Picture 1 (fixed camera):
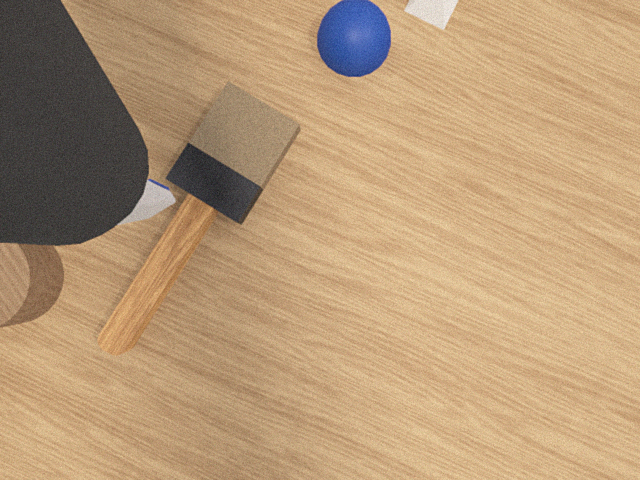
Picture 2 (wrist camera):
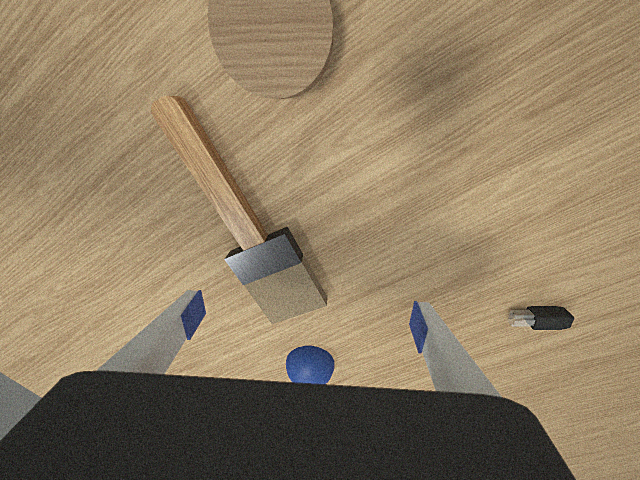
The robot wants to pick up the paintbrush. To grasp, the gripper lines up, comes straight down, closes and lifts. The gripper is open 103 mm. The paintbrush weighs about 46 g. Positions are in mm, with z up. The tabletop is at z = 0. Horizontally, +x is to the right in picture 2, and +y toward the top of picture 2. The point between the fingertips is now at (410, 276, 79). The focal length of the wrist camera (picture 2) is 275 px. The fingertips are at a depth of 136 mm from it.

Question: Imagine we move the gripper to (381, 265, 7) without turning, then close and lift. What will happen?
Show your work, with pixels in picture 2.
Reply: Open fingertips: (210, 249) and (346, 256)
Their height above the table: 7 mm
Way in: clear.
The fingers overlap it by 6 mm from their tips.
Width at the pads: 60 mm
Once gripped, the pads press on it about 15° from head-on.
Weight: about 46 g
Center of mass: (257, 245), 8 mm horizontally from the middle of where it's gripped
The pads can hold that.
Answer: It's held firmly, and lifts cleanly.

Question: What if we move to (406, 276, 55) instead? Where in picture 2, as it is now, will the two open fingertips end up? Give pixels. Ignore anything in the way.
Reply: (214, 274) and (393, 283)

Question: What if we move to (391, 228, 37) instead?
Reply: (215, 314) and (358, 322)

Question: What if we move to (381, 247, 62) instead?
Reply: (178, 319) and (347, 328)

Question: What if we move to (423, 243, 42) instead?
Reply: (256, 305) and (410, 313)

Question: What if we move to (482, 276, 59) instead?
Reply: (347, 282) and (538, 292)

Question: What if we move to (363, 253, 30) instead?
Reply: (174, 280) and (320, 287)

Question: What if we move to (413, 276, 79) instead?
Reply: (210, 301) and (417, 312)
